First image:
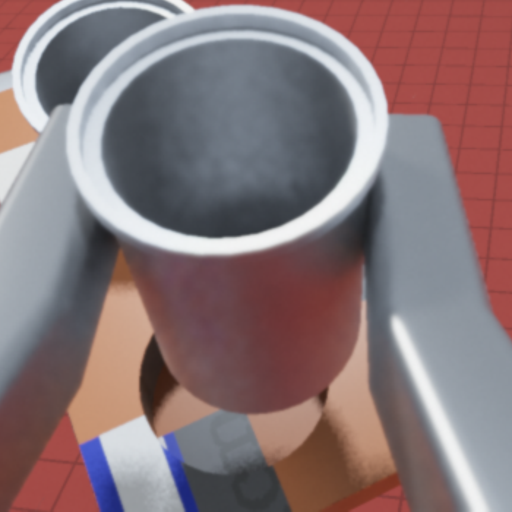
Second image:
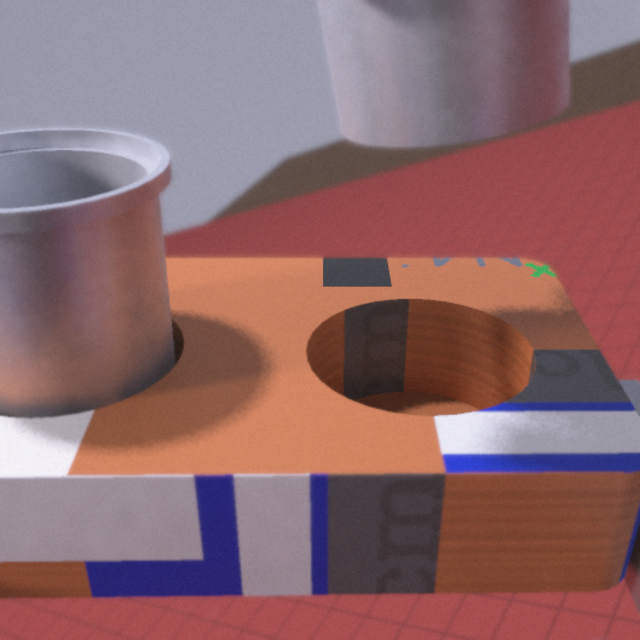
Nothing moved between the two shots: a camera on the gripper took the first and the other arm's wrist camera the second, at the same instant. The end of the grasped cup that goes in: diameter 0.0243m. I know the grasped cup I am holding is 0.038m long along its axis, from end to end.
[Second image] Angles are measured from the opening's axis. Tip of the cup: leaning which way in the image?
Right
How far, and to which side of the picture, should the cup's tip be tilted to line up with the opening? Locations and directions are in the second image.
10.0° to the left
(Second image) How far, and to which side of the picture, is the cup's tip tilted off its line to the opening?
10.0° to the right
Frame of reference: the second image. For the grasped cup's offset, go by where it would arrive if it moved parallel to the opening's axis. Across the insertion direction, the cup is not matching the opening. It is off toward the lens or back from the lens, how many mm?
Back from the lens, 4.3 mm.
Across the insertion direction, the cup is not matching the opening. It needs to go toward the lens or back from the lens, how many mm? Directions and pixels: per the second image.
Toward the lens, 4.3 mm.
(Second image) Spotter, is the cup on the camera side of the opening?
No
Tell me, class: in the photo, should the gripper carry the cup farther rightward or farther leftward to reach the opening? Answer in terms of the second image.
It should carry it farther leftward.
